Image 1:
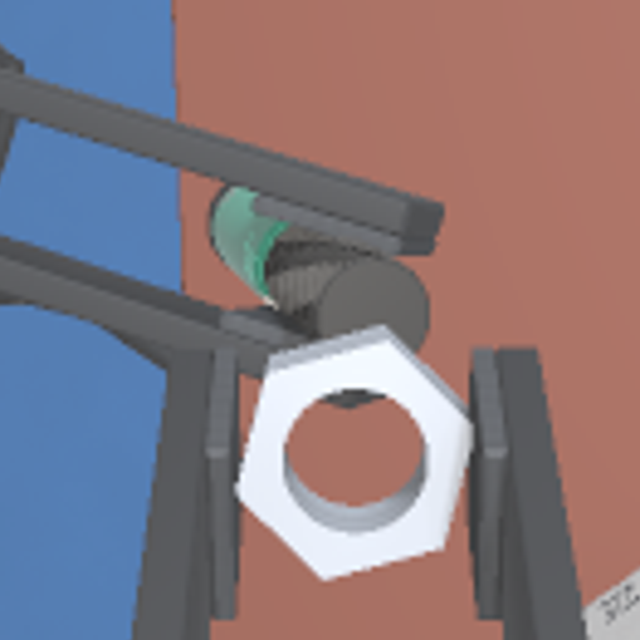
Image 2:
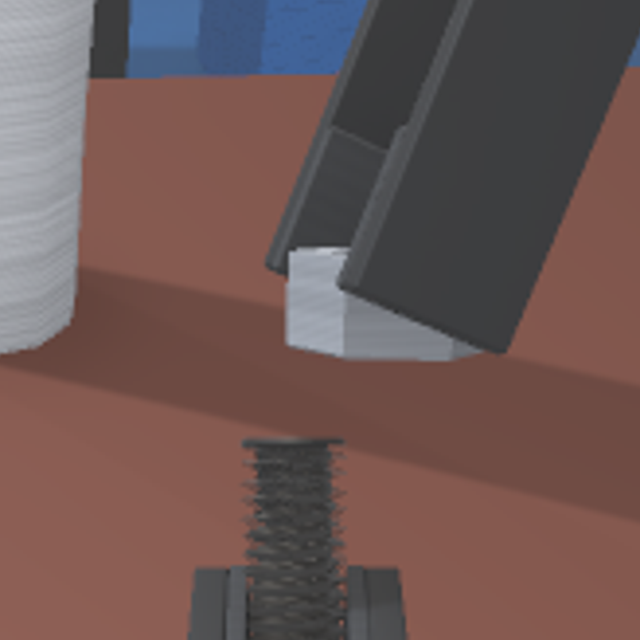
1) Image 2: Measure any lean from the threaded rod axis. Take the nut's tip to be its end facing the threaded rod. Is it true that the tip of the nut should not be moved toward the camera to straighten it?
No
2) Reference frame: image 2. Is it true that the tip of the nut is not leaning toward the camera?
Yes
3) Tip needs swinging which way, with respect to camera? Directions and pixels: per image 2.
Toward the camera.
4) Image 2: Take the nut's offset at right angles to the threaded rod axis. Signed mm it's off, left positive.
-9 mm
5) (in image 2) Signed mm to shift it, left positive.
9 mm
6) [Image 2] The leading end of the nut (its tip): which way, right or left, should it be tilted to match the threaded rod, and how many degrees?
Right, 2.2°
